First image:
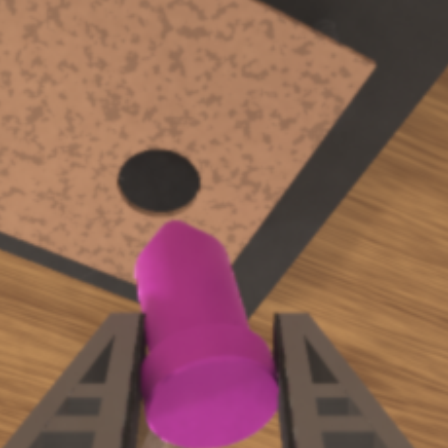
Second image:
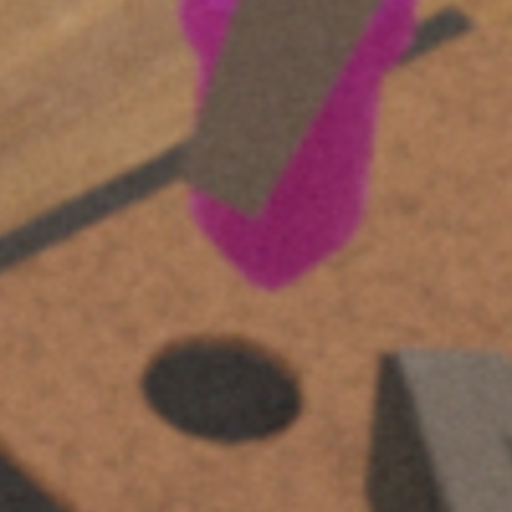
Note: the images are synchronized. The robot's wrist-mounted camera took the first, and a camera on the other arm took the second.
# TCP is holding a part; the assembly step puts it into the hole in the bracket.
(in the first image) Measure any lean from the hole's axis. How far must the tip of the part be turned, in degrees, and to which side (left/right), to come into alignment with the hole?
10.1 degrees, right
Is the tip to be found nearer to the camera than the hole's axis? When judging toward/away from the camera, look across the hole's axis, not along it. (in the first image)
yes
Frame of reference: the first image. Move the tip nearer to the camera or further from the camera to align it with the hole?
further
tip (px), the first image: [174, 232]
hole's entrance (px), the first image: [159, 184]
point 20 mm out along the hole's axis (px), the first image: [154, 249]
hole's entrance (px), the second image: [222, 387]
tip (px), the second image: [269, 268]
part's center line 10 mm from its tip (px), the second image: [276, 197]
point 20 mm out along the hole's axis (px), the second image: [246, 230]
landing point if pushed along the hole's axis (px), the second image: [244, 420]
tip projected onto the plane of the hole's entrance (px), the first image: [177, 169]
